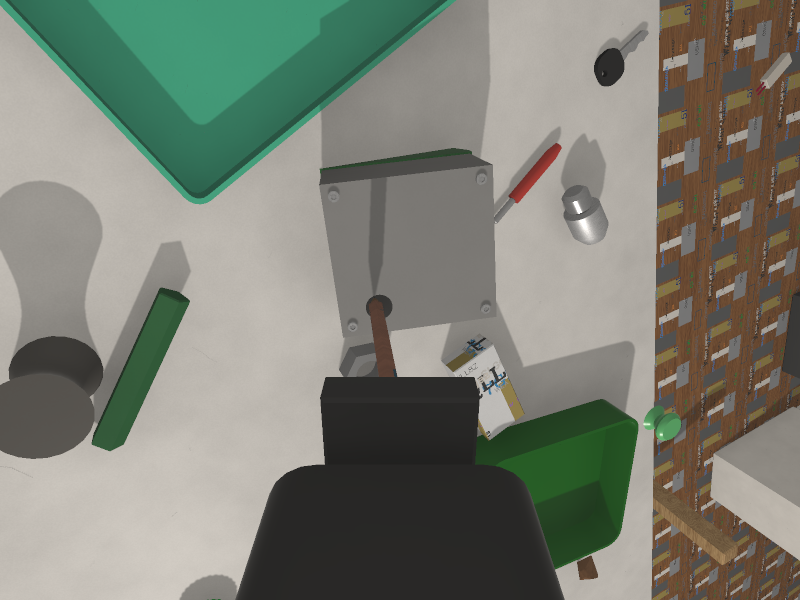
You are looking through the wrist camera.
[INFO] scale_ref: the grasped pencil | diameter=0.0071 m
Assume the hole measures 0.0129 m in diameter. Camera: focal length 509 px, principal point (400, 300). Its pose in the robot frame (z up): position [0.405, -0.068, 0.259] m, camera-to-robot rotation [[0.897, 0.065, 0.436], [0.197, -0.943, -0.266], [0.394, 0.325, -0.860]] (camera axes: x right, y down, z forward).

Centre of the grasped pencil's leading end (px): (374, 297)
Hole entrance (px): (379, 307)
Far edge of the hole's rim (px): (381, 319)
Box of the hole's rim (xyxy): [365, 294, 392, 319]
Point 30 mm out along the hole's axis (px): (384, 334)
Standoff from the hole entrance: 0.2 mm
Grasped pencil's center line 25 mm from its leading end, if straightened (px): (378, 319)
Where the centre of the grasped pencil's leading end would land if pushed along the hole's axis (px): (374, 297)
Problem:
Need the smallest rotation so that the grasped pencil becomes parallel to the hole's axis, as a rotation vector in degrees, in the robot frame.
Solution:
[0, 0, 0]
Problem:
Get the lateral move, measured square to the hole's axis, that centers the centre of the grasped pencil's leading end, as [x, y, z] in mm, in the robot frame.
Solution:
[3.3, -4.4, 0.5]
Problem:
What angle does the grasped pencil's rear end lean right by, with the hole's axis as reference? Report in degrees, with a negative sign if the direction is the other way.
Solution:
0
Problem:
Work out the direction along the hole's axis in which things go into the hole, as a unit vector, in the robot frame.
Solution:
[0.27, 0.09, -0.96]
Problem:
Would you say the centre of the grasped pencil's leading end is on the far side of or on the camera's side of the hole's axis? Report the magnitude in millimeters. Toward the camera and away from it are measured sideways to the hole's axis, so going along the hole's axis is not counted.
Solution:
5.3 mm to the camera's side
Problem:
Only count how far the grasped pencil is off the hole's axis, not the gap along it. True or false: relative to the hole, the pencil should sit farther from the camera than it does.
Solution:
True
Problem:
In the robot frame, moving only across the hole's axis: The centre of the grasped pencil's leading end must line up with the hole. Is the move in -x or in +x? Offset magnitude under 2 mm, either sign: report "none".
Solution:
+x
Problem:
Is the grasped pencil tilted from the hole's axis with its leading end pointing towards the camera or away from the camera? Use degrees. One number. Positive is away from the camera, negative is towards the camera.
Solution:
0
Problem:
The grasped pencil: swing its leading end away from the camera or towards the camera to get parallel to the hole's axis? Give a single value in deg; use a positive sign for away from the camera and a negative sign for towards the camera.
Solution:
0
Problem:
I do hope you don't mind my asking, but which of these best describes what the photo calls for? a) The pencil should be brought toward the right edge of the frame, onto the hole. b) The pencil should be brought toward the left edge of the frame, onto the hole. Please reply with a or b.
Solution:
a
